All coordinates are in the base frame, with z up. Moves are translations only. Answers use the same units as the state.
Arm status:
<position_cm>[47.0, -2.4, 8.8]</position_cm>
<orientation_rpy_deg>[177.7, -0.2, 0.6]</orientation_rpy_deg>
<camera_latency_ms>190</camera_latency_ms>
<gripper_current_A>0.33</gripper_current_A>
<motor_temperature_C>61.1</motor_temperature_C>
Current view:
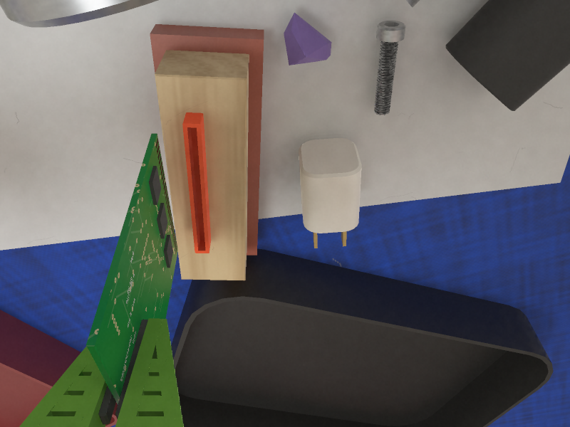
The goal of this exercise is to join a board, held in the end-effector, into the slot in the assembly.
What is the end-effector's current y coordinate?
-2.4

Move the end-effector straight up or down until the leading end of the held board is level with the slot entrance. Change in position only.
[0.0, 0.0, -0.6]
